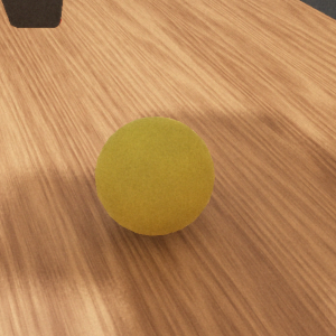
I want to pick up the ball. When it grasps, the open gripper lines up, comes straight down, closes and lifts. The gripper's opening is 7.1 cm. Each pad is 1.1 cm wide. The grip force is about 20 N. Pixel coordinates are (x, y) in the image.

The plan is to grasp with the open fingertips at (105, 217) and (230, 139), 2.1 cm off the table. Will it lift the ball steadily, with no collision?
Yes.
